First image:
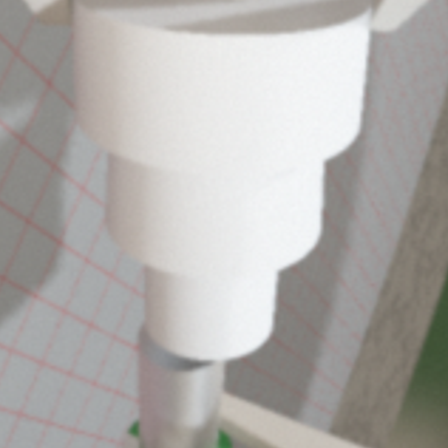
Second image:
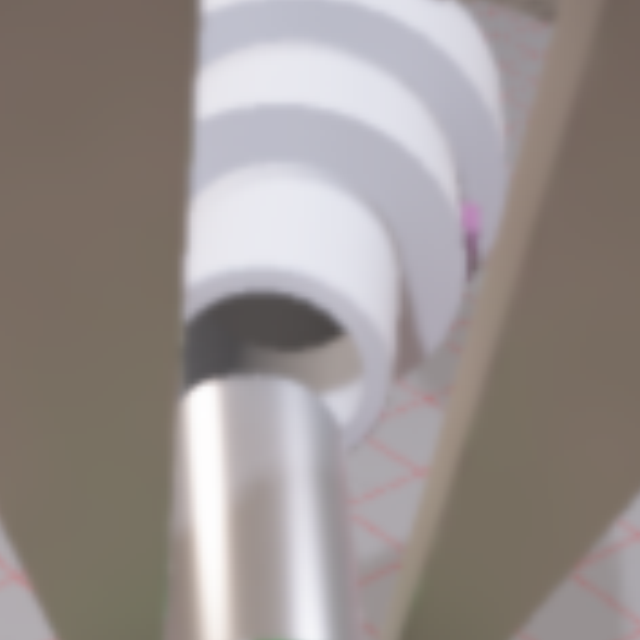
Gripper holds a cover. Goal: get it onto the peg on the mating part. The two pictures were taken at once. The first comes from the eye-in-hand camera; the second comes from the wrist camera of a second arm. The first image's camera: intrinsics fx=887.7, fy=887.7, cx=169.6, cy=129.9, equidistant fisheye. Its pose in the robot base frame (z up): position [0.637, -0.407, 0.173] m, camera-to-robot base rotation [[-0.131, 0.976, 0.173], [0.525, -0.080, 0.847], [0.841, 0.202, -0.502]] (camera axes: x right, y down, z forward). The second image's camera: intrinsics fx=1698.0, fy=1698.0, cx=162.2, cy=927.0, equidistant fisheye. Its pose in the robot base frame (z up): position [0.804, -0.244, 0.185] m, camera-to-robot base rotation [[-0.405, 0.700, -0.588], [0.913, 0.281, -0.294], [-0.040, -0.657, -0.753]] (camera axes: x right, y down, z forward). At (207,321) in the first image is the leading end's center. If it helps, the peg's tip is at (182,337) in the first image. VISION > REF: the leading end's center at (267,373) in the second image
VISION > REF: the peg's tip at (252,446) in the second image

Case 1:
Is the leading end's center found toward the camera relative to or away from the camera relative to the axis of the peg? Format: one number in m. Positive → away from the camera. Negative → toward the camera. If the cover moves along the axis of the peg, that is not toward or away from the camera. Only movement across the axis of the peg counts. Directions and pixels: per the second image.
-0.004

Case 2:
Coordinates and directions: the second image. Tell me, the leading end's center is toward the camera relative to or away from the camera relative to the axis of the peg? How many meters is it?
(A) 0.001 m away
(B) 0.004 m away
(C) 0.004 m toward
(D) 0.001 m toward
C

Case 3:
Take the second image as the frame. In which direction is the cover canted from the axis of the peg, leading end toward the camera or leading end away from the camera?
toward

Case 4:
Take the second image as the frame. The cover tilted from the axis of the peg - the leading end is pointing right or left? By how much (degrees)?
left, 8°

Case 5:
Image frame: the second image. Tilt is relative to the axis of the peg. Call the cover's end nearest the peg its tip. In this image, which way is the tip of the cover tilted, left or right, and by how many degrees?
Left, 8 degrees
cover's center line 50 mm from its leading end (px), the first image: (221,19)
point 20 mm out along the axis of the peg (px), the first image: (186,247)
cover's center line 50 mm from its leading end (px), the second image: (311,126)
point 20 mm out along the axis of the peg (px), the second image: (243,304)
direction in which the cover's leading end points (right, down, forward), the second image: [-0.14, 0.77, -0.62]
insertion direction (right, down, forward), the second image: [0.00, 0.83, -0.55]
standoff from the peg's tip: 0.005 m
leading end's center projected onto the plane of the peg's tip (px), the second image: (270,410)
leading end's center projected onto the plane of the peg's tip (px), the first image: (206,341)
